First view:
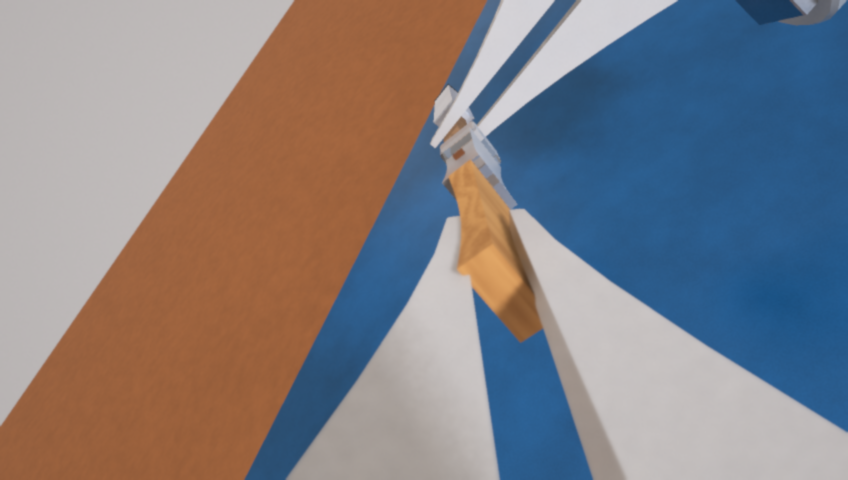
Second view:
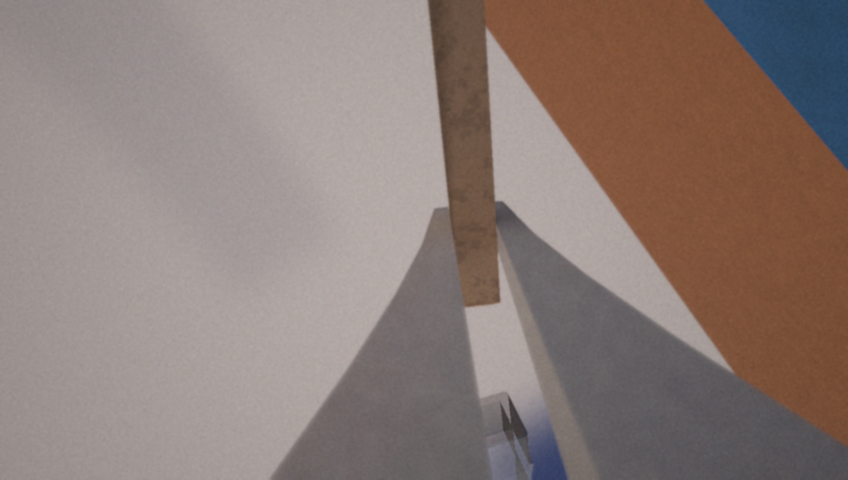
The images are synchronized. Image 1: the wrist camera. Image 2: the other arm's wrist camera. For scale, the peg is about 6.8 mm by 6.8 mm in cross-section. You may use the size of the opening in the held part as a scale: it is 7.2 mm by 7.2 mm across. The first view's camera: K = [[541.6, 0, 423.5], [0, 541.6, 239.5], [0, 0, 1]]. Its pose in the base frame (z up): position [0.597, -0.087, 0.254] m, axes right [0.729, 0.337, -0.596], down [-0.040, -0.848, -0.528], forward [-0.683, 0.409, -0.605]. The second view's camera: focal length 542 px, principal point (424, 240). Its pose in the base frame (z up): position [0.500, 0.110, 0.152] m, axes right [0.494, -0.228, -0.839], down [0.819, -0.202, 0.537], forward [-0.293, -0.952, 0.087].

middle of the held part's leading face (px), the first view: (468, 149)
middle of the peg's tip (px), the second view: (478, 298)
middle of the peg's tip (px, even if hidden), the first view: (458, 141)
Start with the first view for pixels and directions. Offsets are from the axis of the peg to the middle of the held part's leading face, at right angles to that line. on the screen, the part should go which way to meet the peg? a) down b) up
a
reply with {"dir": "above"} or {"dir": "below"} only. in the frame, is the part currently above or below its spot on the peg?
{"dir": "above"}
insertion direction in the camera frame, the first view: [0.03, -0.33, 0.94]
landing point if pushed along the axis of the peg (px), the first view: (464, 134)
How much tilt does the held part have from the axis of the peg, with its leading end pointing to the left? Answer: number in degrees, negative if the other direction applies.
0
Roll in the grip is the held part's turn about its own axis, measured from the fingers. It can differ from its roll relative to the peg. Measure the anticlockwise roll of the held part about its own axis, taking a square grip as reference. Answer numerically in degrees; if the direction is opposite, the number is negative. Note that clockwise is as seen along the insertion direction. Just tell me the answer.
31
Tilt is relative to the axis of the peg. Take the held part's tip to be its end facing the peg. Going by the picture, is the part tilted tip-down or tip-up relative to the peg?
tip-up
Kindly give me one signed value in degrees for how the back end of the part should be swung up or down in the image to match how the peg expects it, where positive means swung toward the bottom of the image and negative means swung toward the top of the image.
-3°
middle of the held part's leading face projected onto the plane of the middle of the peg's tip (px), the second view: (480, 308)
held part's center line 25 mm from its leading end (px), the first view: (474, 173)
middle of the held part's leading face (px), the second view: (488, 419)
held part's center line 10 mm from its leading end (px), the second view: (493, 452)
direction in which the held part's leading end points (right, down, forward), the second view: [-0.15, -0.84, -0.53]
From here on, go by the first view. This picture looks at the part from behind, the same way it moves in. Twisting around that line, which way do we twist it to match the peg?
Counterclockwise.
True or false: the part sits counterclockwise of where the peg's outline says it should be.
False.
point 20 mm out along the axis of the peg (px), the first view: (460, 152)
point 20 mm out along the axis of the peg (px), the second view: (484, 382)
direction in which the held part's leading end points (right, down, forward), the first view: [0.02, -0.38, 0.93]
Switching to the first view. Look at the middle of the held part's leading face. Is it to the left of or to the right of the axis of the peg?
right
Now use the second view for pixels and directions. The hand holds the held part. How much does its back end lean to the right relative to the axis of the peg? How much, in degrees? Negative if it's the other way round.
2
